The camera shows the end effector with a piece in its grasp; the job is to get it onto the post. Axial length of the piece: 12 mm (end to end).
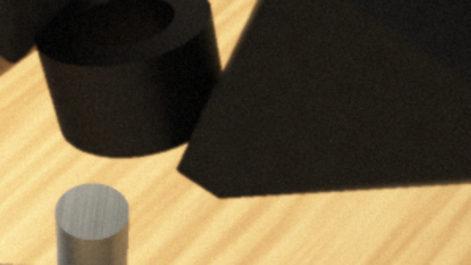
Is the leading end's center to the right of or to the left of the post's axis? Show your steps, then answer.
Leading end at (144, 110), post at (92, 210)
Gap along the axis ≈ 16.7 mm
Pushed straight on, it lands at (139, 200)
Its miss has a component of 46.6 px to the right
Scale that way ≈ 7.93 px/mm
Offset = 46.6 / 7.93 = 5.9 mm
Answer: Right
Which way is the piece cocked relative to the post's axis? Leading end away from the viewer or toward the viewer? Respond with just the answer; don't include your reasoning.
Toward
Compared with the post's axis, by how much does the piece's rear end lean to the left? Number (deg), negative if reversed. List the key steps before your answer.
Leading end at (144, 110)
10 mm back along its center line: (127, 36)
If it were straight, that would be at (147, 48)
The difference has a component of 20.8 px to the left
At about 9.07 px/mm, that's 20.8 / 9.07 = 2.3 mm
Its rear end leans asin(2.3 / 10) = 13° that way, so its leading end points to the right
Answer: 13
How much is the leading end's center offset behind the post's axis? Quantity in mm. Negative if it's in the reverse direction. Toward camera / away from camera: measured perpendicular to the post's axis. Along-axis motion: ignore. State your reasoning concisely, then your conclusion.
Leading end at (144, 110), post at (92, 210)
Gap along the axis ≈ 16.7 mm
Pushed straight on, it lands at (139, 200)
Its miss has a component of 11.4 px away from the viewer
Scale that way ≈ 6.04 px/mm
Offset = 11.4 / 6.04 = 1.9 mm
Answer: 1.9
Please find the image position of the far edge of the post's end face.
(93, 183)
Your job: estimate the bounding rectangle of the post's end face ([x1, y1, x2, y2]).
[54, 183, 129, 239]
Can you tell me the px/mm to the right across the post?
8.0
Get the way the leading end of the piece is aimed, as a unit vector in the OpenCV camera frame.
[0.09, 0.80, 0.59]
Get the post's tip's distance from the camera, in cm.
14.0 cm
